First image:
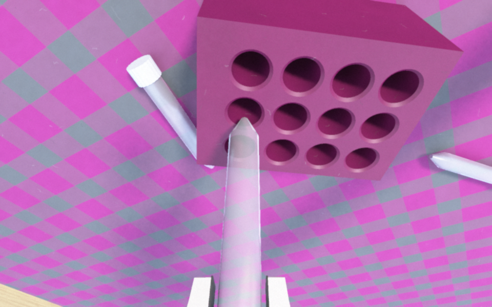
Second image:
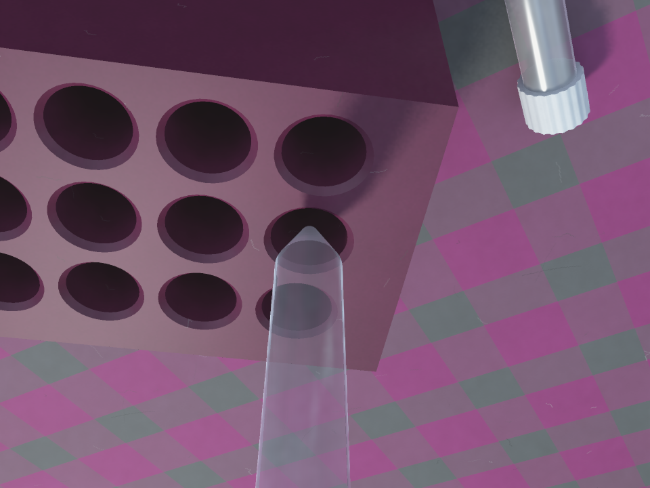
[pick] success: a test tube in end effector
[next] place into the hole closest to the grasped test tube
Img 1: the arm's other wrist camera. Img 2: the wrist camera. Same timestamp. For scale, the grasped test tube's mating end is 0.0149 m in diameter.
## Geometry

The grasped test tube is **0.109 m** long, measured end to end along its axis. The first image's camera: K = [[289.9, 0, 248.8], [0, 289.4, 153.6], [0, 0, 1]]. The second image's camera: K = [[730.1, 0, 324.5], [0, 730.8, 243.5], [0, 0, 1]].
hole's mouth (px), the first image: (244, 114)
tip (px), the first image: (244, 119)
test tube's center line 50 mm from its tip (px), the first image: (242, 200)
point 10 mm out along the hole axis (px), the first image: (244, 125)
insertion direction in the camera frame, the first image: [0.00, -0.68, 0.73]
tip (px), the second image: (309, 232)
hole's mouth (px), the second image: (308, 242)
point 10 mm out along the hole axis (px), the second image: (308, 271)
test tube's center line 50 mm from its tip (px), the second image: (305, 394)
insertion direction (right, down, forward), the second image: [0.00, -0.68, 0.74]
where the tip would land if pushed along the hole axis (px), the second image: (309, 231)
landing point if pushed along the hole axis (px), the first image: (244, 119)
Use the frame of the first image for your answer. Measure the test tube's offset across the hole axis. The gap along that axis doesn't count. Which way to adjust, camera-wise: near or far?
Near.
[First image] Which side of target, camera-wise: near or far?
Far.
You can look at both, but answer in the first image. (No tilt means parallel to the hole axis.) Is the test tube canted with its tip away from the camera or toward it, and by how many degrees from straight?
Tip toward the camera, 6.6°
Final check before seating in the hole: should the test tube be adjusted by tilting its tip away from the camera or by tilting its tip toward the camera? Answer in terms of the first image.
It should be adjusted by tilting its tip 6.6° away from the camera.
